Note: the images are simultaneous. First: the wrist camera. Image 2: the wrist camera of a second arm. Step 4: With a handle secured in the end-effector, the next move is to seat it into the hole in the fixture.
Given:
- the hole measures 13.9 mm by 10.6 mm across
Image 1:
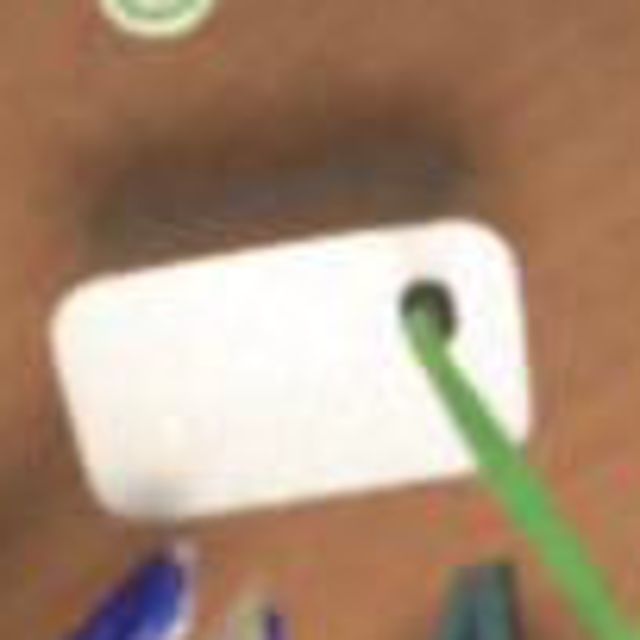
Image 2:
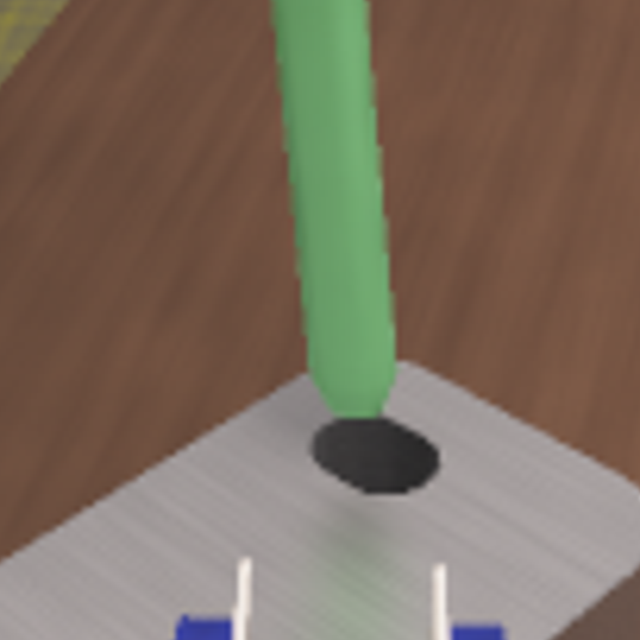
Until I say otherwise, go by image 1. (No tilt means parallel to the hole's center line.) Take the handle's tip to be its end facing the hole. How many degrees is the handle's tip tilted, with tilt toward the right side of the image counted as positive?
-6°

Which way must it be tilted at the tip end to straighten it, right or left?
right

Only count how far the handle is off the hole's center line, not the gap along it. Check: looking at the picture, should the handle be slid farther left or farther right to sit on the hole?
Farther right

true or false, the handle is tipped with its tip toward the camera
false

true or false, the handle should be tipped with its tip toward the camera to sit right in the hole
true

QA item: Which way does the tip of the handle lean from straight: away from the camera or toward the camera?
The tip leans 11° away from the camera.

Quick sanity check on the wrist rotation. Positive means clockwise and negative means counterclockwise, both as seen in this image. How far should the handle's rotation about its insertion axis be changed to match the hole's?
23°
